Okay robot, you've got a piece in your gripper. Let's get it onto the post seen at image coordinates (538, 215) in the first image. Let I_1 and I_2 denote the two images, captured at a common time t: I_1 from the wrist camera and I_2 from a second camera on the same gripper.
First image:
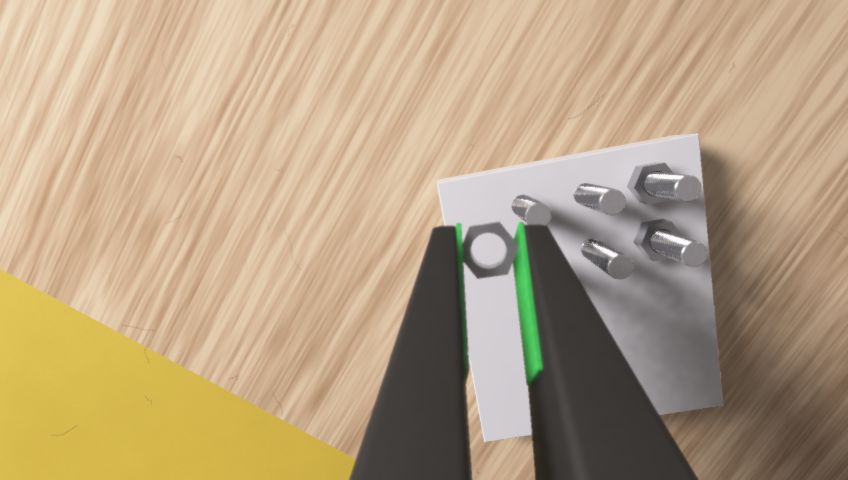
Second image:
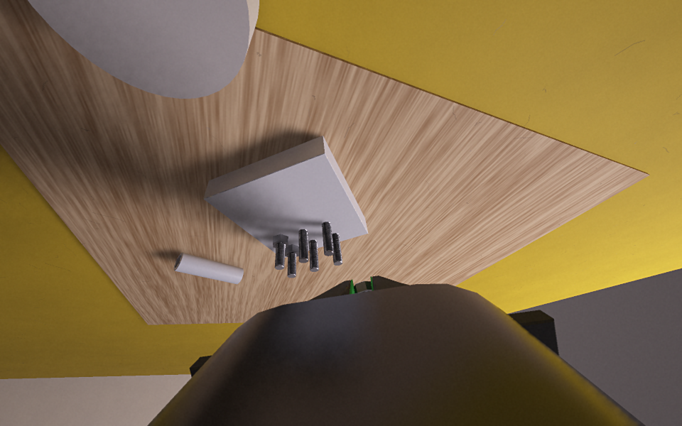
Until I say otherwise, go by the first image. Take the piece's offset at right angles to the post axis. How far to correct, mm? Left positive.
-12.7 mm
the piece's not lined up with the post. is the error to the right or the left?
to the left
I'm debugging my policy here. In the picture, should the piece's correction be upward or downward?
Upward
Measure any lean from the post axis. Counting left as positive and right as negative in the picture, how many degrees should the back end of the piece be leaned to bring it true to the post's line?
-6.1°
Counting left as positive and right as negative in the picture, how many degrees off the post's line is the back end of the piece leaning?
6.1°
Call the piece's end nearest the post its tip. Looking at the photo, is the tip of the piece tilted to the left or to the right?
To the right.
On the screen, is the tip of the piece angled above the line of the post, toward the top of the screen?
No
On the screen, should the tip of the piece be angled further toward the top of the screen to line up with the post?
Yes
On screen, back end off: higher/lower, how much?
Higher, 5.9°
